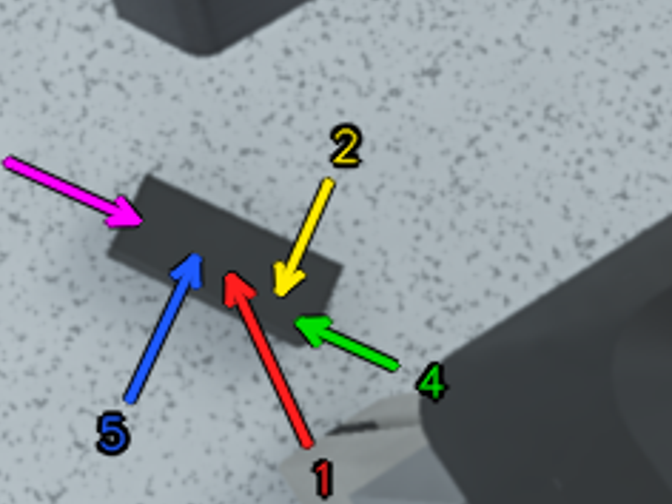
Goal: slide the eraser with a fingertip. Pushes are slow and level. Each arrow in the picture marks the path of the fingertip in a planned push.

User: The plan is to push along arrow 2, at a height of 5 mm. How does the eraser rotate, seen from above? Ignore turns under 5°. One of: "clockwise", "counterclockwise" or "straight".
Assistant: clockwise
